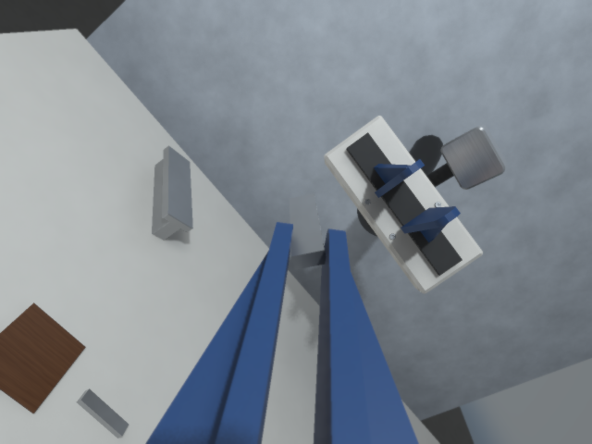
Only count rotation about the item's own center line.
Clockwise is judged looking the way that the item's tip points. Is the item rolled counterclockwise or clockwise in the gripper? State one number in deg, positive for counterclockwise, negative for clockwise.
+19
